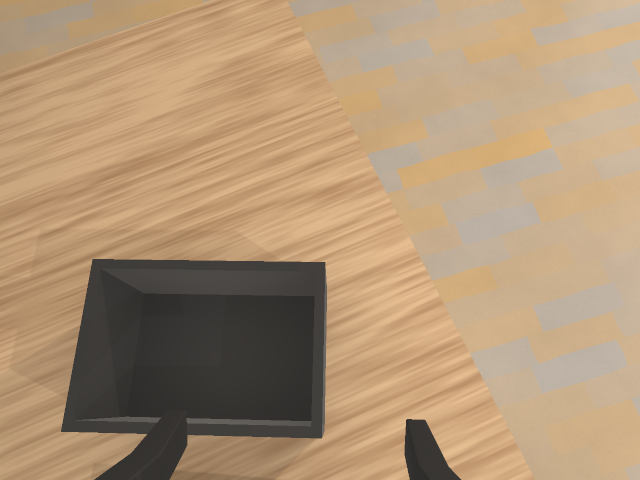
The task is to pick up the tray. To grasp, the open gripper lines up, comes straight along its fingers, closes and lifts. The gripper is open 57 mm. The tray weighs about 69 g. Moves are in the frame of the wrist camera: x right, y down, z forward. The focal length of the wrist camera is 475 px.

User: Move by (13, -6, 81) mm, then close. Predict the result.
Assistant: It's held firmly, and lifts cleanly.

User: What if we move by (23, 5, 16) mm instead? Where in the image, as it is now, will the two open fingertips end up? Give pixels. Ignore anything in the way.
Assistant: (279, 424) and (474, 432)

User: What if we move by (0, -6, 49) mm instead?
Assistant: (224, 358) and (380, 363)
